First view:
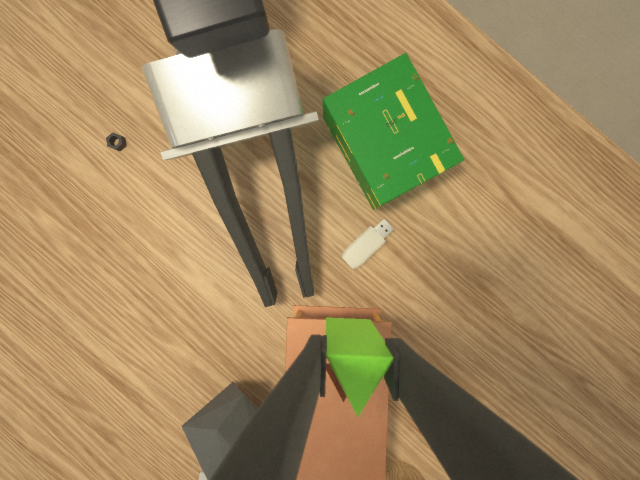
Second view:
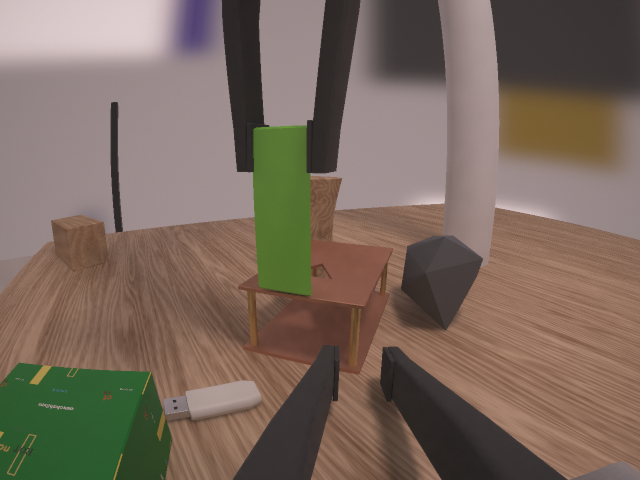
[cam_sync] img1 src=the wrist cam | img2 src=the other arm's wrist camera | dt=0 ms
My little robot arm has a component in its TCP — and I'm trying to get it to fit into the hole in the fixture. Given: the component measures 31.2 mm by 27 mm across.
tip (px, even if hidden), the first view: [347, 330]
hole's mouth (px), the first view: [344, 377]
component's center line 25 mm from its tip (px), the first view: [350, 340]
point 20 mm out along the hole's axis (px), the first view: [345, 390]
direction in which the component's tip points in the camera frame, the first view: [0.03, 0.05, 1.00]
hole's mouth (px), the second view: [313, 271]
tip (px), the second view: [290, 286]
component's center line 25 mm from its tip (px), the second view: [289, 244]
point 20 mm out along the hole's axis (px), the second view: [313, 241]
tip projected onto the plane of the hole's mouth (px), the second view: [291, 289]
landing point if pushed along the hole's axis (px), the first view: [347, 330]

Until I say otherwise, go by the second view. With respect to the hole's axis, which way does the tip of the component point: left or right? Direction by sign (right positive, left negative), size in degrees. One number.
1

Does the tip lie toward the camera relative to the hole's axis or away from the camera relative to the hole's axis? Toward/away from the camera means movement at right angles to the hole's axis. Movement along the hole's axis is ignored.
toward

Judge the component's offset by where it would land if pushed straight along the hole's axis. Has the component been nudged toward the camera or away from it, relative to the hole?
Toward it

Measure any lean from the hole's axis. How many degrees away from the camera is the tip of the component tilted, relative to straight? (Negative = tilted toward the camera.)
3°

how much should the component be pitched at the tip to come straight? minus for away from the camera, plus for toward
+3°

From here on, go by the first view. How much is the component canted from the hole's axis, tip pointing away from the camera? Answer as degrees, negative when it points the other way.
3
